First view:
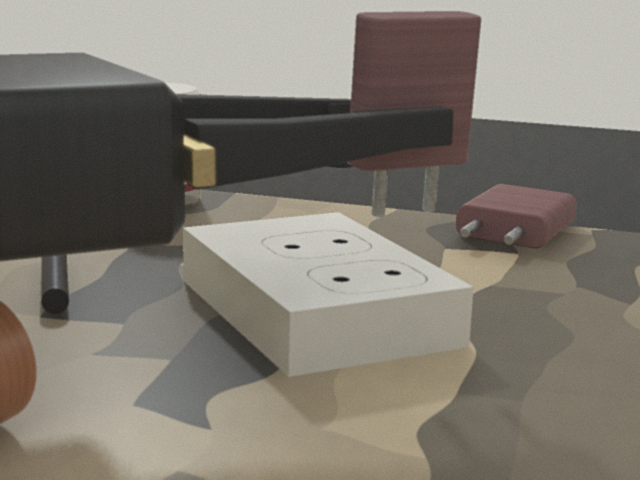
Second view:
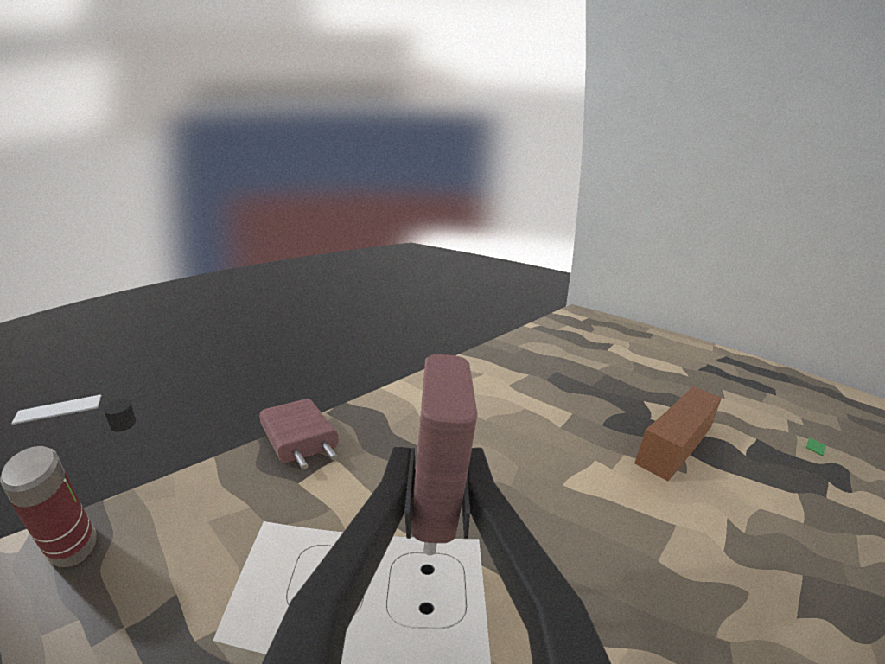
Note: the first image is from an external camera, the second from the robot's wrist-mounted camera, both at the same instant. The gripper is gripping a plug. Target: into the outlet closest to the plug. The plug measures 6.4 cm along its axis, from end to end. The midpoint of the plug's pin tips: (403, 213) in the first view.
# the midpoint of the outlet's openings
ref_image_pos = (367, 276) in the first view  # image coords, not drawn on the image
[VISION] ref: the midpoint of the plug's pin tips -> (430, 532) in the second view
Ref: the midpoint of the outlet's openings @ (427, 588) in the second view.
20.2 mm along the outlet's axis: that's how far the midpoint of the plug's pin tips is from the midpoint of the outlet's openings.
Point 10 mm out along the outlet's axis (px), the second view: (427, 573)
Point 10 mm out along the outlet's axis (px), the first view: (368, 246)
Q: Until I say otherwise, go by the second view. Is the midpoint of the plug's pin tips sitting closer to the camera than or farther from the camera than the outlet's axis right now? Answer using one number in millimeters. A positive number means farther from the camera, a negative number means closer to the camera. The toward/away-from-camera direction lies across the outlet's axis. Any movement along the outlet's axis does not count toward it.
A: 12.3
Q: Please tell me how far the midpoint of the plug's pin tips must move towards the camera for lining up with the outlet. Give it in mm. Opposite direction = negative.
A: 12.3
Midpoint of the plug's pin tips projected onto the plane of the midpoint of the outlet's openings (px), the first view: (400, 272)
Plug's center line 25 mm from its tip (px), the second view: (436, 484)
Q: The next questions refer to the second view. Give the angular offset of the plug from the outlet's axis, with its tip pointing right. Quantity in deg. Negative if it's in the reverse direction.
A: -3
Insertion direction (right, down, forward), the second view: [-0.05, 0.94, 0.35]
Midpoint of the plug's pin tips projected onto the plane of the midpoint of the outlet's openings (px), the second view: (428, 564)
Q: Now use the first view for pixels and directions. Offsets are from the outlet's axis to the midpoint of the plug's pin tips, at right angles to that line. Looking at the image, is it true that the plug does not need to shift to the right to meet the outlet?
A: Yes
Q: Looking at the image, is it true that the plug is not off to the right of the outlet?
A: No
